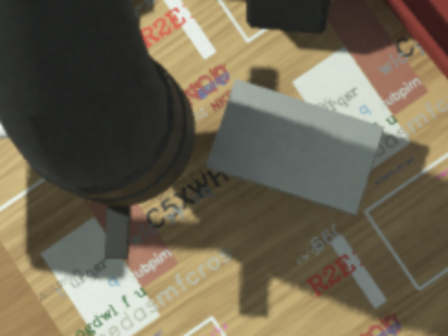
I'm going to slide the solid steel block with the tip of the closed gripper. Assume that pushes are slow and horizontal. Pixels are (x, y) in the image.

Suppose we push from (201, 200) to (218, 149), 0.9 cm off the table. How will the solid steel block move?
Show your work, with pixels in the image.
In the image, it goes mostly up.
The center of mass is at (296, 148).
The push's line passes left of the center of mass.
Pushing up, left of the center of mass, turns it clockwise.
Answer: It slides, and turns clockwise by about 25° (seen from above).
